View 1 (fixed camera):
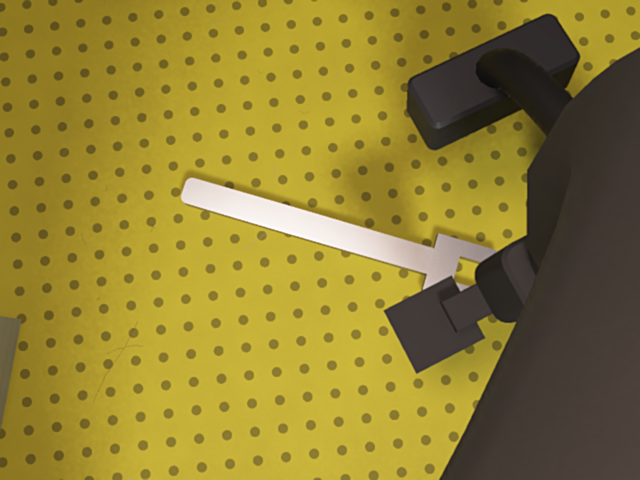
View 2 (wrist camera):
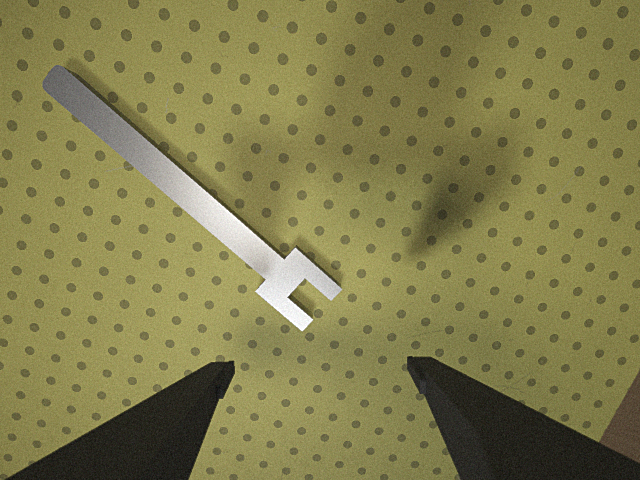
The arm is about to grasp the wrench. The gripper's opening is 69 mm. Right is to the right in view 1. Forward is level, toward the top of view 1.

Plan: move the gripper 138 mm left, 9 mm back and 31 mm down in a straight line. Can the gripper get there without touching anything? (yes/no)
yes
